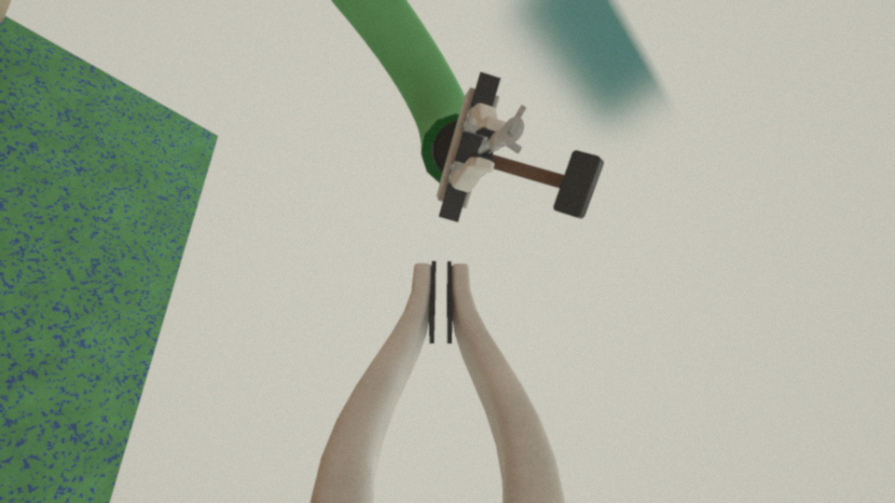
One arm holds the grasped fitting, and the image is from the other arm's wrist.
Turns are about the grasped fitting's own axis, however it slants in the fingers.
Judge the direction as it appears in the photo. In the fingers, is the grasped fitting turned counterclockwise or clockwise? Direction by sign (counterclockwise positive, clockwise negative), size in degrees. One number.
-15.8
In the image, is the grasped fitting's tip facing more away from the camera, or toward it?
Toward
